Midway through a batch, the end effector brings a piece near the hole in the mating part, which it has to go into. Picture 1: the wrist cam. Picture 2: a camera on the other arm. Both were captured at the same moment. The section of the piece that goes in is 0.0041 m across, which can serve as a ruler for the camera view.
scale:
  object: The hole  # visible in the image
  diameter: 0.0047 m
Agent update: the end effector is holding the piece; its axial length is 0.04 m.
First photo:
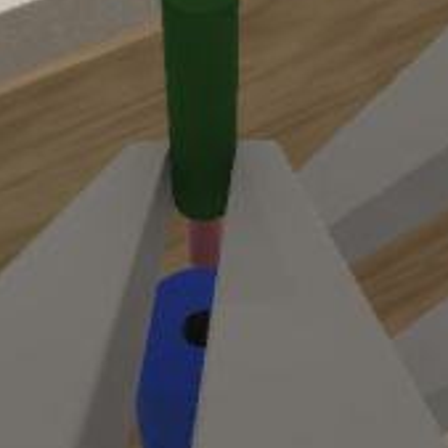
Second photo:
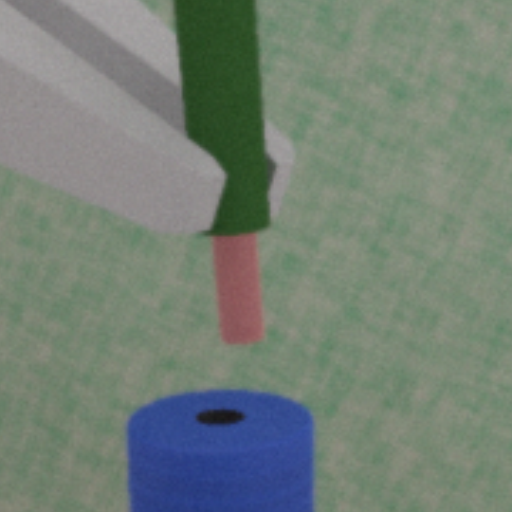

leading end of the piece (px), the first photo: x=205, y=254
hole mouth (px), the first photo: x=202, y=328
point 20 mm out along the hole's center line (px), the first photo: x=191, y=210
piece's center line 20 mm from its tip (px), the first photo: x=203, y=133
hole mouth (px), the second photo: x=220, y=416
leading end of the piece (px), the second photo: x=242, y=338
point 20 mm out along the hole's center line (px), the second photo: x=215, y=209
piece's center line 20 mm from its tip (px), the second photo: x=224, y=119
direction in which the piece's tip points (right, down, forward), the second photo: [0.06, 0.97, 0.25]
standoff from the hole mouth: 8.5 mm
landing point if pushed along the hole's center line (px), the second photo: x=244, y=426
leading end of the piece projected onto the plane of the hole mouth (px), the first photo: x=210, y=302
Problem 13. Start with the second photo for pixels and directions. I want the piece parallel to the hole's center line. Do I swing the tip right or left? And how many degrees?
left, 3.6°
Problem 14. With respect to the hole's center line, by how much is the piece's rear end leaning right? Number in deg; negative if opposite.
-3.6
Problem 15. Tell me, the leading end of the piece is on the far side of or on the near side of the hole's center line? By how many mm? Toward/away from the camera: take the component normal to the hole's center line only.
near side, 2.8 mm
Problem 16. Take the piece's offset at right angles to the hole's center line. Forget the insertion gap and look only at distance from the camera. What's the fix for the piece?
Move it away from the camera.
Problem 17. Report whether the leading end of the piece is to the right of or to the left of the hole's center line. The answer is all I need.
right
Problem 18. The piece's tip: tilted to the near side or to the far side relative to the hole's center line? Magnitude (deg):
far side, 0.5°
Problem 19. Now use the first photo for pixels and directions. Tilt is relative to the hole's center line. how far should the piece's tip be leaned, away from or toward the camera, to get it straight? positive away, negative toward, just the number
-2.7°
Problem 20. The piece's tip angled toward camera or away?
away
